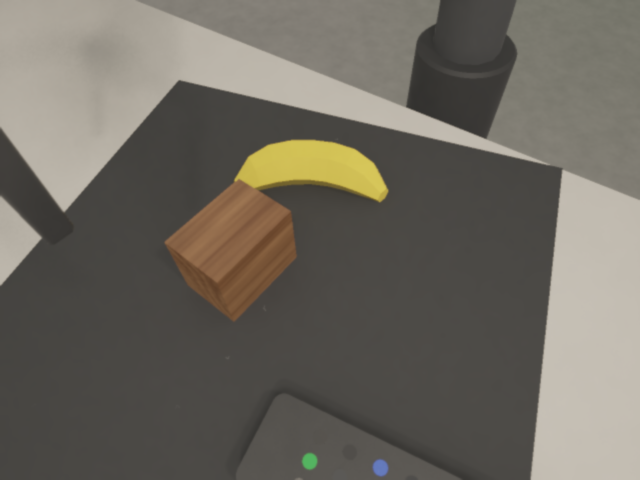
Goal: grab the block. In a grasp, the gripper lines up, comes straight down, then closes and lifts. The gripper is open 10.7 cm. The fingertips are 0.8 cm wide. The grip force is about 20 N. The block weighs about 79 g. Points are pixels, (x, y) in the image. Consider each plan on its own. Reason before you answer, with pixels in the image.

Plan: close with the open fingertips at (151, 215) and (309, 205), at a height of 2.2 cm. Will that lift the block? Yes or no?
Way in: clear.
The fingers overlap it by 2.8 cm from their tips.
They meet a corner or a slope.
That's too steep for friction to hold.
Answer: No

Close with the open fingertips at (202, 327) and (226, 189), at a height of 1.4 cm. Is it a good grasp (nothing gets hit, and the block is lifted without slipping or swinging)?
Way in: clear.
The fingers overlap it by 3.7 cm from their tips.
They meet a corner or a slope.
That's too steep for friction to hold.
Answer: No.

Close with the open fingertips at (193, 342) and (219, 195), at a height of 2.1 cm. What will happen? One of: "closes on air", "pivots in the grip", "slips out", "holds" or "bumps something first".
Way in: clear.
The fingers overlap it by 3.0 cm from their tips.
They meet a corner or a slope.
That's too steep for friction to hold.
Answer: slips out
